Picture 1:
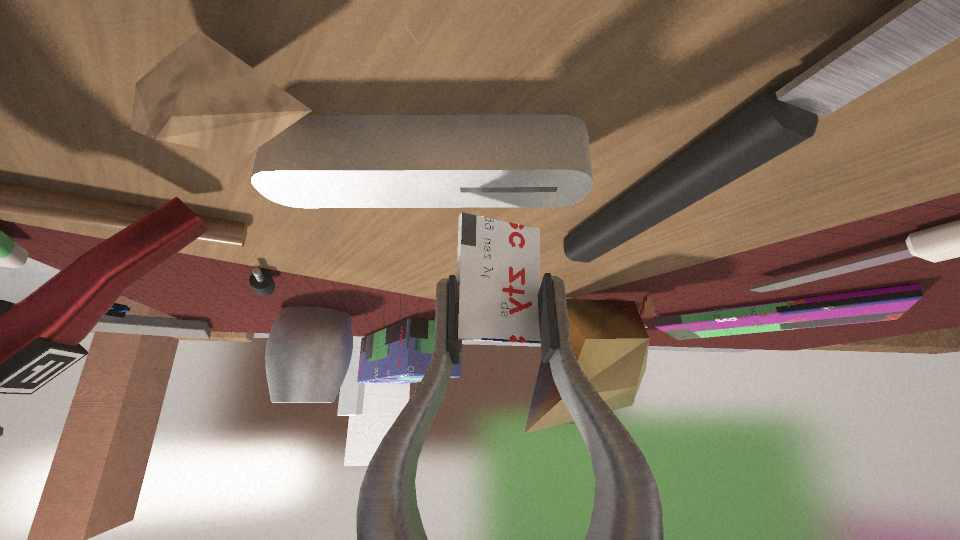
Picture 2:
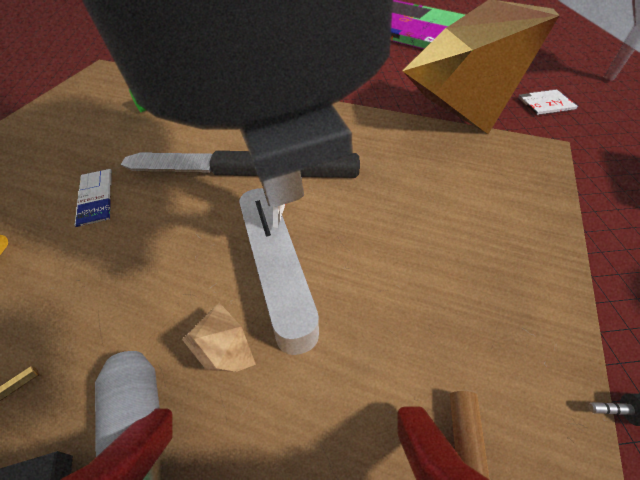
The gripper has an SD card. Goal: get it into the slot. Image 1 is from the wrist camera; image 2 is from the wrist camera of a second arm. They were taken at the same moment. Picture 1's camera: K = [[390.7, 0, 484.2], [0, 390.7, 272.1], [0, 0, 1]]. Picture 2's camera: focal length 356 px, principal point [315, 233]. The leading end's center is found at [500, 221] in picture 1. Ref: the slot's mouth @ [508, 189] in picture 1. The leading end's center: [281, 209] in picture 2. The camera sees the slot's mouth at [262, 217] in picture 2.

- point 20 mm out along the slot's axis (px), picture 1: [510, 264]
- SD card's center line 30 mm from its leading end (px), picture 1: [500, 333]
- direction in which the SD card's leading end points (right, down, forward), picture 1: [0.02, -0.97, 0.24]
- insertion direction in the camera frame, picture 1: [0.00, -0.94, 0.33]
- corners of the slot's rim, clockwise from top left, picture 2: [254, 201], [259, 200], [271, 235], [266, 236]
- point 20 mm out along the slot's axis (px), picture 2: [256, 186]
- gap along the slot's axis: 4 mm
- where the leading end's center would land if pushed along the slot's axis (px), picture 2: [282, 215]
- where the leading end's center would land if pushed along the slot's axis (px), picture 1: [500, 207]
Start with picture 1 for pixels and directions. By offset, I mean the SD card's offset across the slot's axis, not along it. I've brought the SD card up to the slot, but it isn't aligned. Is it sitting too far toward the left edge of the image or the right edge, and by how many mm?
The left edge, 2 mm
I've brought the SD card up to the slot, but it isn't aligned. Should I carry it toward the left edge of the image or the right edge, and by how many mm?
The right edge, 2 mm
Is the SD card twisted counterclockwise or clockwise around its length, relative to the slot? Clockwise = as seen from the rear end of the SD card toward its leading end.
clockwise
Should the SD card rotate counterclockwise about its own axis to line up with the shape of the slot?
yes
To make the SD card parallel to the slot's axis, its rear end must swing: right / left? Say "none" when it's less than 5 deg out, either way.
none
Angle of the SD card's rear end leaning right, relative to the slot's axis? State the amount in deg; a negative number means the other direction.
-1.4
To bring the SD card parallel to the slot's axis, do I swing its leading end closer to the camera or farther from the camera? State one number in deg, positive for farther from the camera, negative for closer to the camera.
5.2
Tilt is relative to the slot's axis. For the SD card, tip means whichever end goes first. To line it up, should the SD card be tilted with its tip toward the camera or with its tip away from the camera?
Tilt it 5.2° with its tip away from the camera.
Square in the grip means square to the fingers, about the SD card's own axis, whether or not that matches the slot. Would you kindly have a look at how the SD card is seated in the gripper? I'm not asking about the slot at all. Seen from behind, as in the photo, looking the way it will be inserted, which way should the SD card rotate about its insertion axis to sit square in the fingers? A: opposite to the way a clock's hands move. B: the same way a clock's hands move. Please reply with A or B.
A
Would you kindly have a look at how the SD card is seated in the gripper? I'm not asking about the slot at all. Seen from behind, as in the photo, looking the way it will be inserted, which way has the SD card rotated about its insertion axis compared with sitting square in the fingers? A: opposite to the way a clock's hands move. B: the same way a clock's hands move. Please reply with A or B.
B
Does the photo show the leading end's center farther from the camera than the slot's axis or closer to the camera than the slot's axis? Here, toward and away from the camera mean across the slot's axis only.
farther
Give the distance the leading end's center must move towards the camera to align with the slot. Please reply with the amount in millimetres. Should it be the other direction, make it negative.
9
